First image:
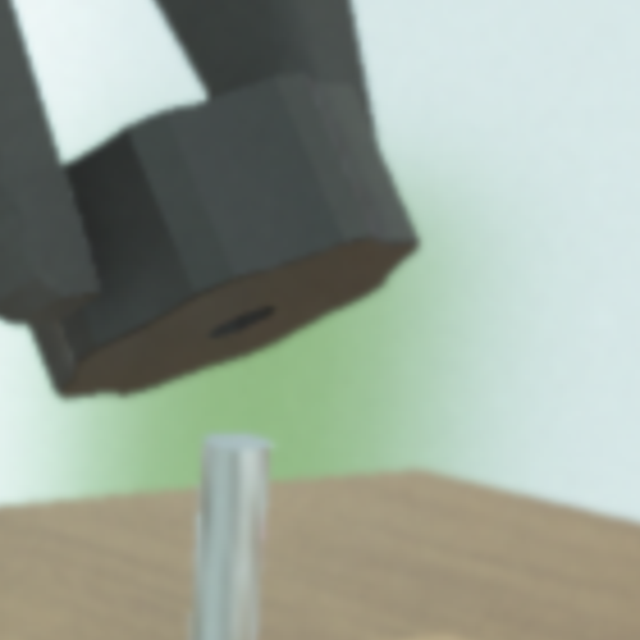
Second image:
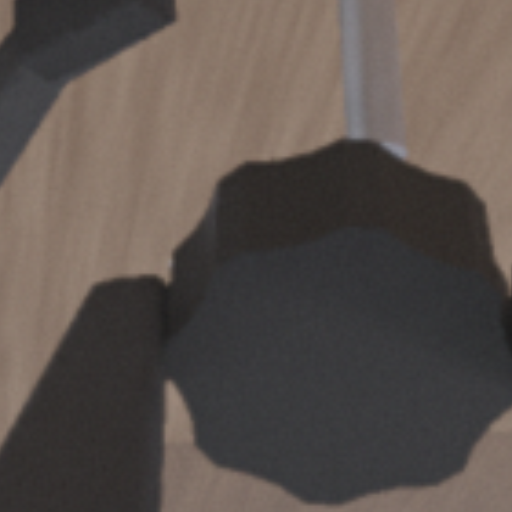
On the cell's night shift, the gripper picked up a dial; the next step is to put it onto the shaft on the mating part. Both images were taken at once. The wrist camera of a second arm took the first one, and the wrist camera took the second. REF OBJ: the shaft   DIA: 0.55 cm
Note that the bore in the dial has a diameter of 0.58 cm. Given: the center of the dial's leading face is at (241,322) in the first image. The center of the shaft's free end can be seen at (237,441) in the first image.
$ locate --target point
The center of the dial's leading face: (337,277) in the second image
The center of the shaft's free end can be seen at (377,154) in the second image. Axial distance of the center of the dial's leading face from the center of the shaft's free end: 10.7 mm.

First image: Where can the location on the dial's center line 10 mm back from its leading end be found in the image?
(193,207)
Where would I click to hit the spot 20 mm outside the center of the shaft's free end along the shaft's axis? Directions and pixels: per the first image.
(254,196)
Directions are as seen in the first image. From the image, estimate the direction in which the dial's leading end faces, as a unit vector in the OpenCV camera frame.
[0.40, 0.90, -0.18]
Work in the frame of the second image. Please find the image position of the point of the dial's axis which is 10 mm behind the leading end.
(341,346)
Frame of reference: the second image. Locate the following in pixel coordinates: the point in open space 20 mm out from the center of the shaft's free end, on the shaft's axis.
(391,363)
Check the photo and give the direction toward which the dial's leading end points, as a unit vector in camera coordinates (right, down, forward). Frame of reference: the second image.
[0.07, -0.54, 0.84]
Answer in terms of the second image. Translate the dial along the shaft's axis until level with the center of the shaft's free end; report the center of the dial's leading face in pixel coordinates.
(331,169)
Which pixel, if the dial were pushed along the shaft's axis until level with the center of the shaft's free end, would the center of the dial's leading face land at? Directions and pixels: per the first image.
(232,456)
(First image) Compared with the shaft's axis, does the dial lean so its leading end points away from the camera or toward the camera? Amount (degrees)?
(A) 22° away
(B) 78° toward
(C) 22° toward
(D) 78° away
C
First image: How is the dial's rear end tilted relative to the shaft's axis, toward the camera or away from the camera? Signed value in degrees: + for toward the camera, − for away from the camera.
-22
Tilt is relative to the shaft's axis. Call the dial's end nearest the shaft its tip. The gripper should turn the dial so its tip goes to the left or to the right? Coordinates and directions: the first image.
So the tip goes to the left.
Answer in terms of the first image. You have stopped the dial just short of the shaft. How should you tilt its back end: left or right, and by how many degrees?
Right, 26°
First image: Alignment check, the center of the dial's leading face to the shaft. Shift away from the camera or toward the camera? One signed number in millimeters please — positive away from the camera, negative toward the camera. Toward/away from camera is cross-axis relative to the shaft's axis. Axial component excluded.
5.2
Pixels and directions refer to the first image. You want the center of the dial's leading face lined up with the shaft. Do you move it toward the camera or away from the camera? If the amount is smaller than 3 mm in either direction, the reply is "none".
away
